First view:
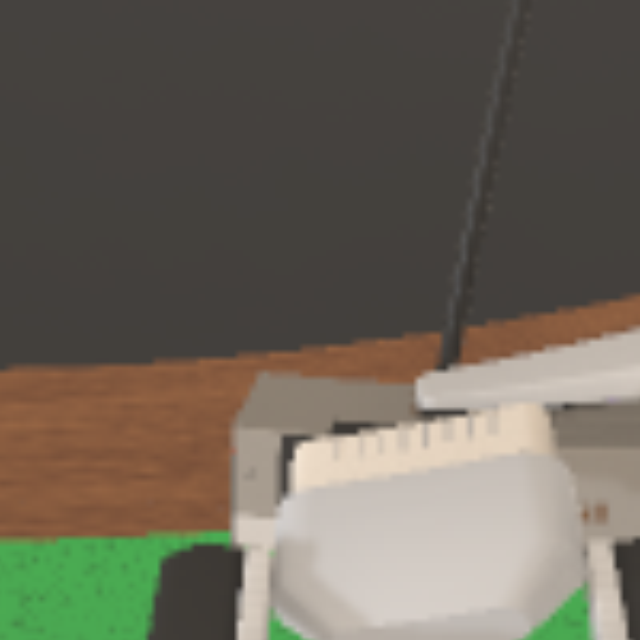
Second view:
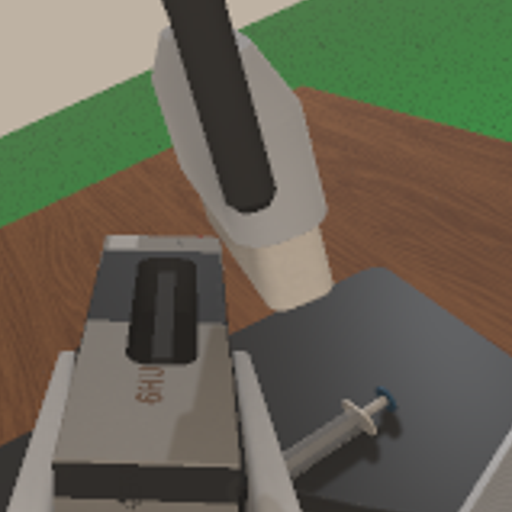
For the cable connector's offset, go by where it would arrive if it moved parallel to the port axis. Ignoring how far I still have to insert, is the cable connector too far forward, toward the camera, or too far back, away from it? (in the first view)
It's too far forward.

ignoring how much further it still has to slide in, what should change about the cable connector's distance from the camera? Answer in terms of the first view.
make it farther

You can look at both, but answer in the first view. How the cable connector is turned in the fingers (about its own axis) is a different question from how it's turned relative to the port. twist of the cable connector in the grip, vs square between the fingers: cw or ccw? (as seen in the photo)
ccw

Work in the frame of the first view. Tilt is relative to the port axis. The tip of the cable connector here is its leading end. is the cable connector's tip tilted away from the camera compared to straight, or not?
no

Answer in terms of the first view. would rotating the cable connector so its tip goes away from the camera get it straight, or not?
yes

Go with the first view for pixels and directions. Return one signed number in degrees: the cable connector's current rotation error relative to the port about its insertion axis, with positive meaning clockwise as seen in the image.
-15

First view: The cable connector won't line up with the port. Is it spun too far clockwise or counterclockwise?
It's spun 15° too far counterclockwise.

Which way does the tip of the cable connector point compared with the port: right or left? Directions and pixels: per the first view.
Left

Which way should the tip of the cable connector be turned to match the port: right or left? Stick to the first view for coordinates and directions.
Right
